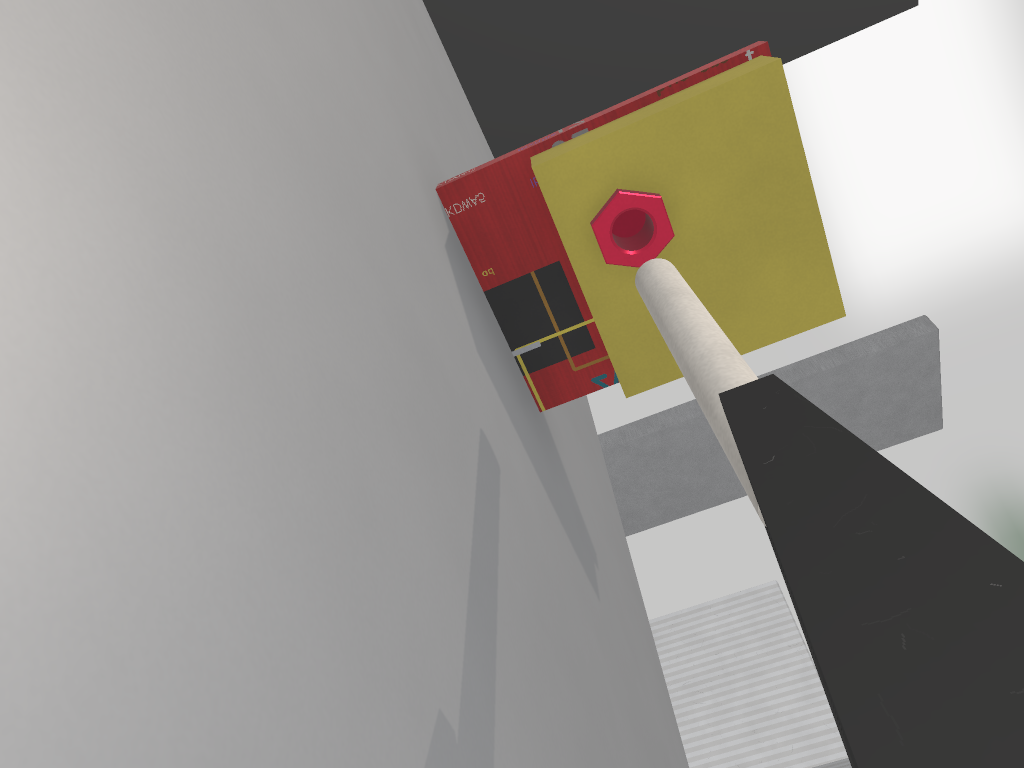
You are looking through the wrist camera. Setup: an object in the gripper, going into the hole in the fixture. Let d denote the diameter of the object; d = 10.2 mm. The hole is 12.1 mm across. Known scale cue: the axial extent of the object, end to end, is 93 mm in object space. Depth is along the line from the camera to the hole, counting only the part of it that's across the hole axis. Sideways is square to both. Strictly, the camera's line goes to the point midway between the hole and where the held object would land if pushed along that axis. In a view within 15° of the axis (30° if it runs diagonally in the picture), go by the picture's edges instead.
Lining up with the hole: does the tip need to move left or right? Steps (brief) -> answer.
Tip at (656, 279), hole at (633, 231)
Gap along the axis ≈ 44.0 mm
Pushed straight in, it lands at (630, 232)
Its miss has a component of 3.3 px left
Scale that way ≈ 3.55 px/mm
Offset = 3.3 / 3.55 = 0.9 mm
=> Right
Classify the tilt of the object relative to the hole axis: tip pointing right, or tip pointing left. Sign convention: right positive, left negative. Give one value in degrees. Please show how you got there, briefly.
Tip at (656, 279)
50 mm back along its center line: (710, 364)
If it were straight, that would be at (705, 366)
The difference has a component of 5.7 px right
At about 5.81 px/mm, that's 5.7 / 5.81 = 1.0 mm
Its rear end leans asin(1.0 / 50) = 1° that way, so its tip points left
=> -1
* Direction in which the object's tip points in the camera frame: [-0.02, -0.43, 0.90]
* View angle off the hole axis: 17°
